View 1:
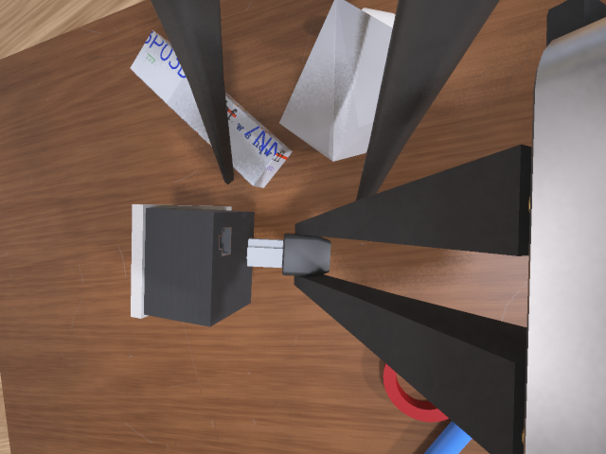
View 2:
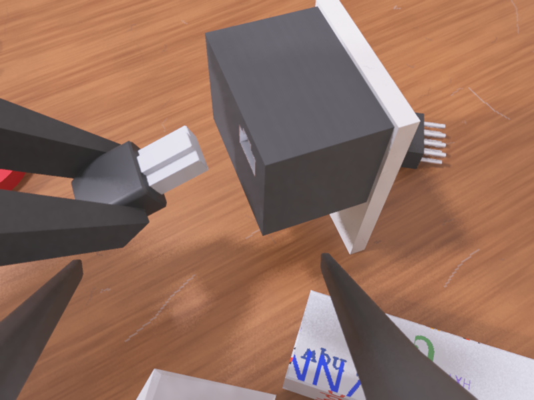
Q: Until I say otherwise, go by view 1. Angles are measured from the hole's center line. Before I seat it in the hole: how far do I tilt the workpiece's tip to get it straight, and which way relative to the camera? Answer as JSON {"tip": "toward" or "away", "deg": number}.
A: {"tip": "away", "deg": 21}
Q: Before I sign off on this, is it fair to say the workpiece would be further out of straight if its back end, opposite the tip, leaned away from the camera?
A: Yes
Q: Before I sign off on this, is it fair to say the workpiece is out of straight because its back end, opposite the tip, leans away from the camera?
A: Yes
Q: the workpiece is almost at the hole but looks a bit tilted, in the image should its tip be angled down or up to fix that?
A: its tip should be angled up.
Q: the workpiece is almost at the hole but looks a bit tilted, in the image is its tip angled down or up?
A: its tip is angled down.
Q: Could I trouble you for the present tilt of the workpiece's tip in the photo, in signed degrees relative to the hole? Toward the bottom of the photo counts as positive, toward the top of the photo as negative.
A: +3°
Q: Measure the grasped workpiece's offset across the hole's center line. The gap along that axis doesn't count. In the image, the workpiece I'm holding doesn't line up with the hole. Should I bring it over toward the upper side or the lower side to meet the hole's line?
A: upper
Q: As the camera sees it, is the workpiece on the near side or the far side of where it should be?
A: the near side
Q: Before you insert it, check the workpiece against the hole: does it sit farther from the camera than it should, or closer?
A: Closer
